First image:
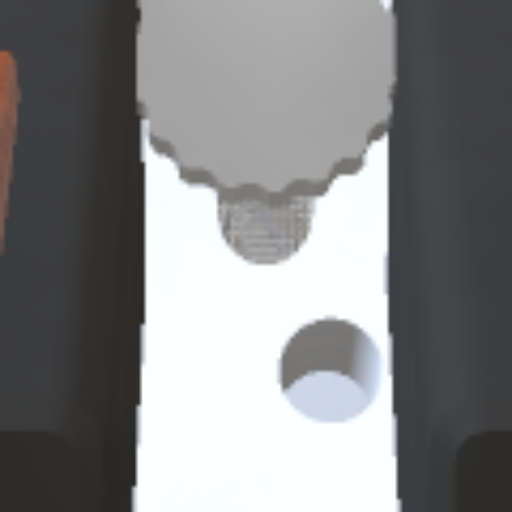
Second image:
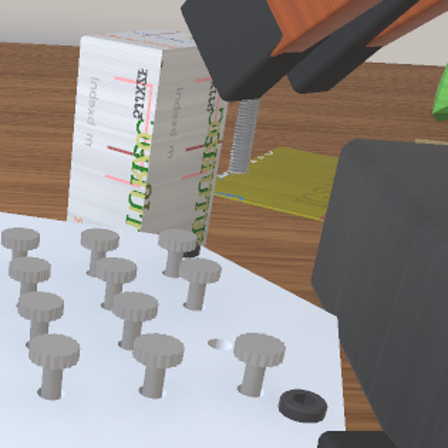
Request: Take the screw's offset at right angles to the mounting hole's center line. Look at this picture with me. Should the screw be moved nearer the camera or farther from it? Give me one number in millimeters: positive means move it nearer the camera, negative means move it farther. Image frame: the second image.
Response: -1.8 mm
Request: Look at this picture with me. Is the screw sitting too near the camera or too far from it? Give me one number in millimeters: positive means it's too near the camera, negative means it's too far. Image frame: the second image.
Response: +1.8 mm
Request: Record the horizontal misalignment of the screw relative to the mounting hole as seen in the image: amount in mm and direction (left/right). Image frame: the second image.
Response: 1.9 mm left
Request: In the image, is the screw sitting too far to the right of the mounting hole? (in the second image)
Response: No
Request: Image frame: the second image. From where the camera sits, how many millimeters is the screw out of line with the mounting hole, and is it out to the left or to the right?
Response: 1.9 mm, to the left
